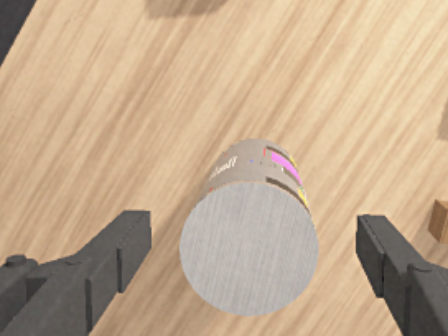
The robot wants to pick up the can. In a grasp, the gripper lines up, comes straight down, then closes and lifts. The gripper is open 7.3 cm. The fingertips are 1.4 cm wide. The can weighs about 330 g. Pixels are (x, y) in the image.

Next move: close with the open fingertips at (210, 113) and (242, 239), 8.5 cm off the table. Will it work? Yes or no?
No
